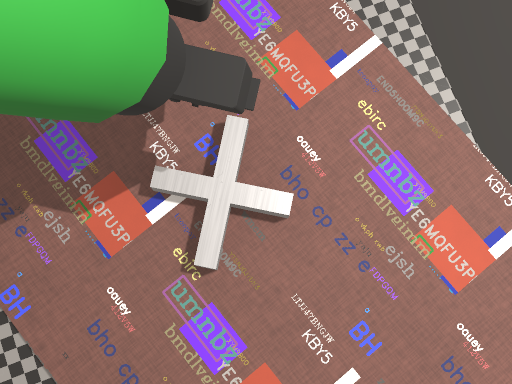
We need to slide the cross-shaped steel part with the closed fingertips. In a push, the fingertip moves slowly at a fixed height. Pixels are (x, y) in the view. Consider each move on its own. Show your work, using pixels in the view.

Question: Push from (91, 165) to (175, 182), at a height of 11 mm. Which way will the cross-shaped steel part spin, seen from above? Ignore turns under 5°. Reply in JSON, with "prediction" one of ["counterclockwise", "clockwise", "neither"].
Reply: Center of mass: (222, 192)
The line of the push goes through the center of mass.
That leaves almost no lever to turn it.
Answer: {"prediction": "neither"}

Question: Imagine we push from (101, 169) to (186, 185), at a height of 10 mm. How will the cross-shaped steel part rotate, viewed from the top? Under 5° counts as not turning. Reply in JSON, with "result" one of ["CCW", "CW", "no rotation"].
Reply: Center of mass: (222, 192)
The line of the push goes through the center of mass.
That leaves almost no lever to turn it.
Answer: {"result": "no rotation"}

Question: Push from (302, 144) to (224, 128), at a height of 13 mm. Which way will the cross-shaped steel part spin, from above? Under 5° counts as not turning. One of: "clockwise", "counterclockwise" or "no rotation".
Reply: Center of mass: (222, 192)
Looking along the push, its line passes 49 mm right of the center of mass.
Pushing on the right turns it counterclockwise.
Answer: counterclockwise
